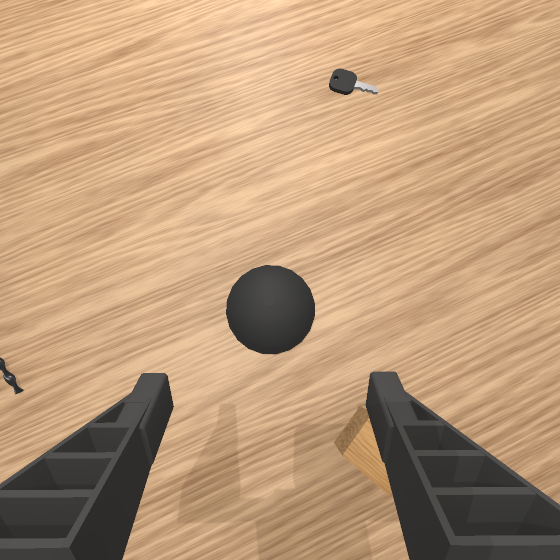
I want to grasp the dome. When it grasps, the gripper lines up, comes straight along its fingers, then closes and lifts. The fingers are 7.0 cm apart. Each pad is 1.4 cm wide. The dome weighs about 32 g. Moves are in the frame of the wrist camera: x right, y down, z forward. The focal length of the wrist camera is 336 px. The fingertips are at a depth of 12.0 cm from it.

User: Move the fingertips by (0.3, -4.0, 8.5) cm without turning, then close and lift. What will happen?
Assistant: It slips out of the fingers as they lift.

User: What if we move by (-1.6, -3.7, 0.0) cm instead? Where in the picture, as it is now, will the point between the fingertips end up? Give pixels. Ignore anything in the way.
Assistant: (223, 285)
